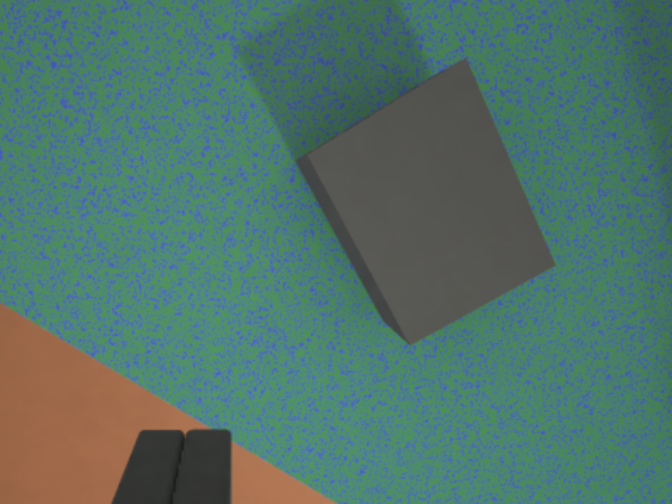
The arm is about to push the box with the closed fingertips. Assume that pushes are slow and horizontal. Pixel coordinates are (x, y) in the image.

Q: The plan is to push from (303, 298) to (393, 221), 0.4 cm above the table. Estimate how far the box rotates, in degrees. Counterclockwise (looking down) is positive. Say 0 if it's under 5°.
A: 0
